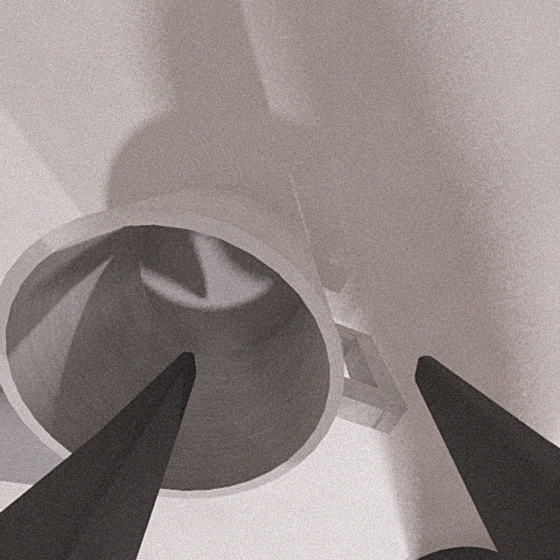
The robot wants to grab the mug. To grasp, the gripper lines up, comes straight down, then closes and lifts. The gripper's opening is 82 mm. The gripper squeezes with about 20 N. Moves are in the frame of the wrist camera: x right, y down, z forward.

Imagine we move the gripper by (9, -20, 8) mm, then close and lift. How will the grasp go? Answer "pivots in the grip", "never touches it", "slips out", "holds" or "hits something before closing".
holds
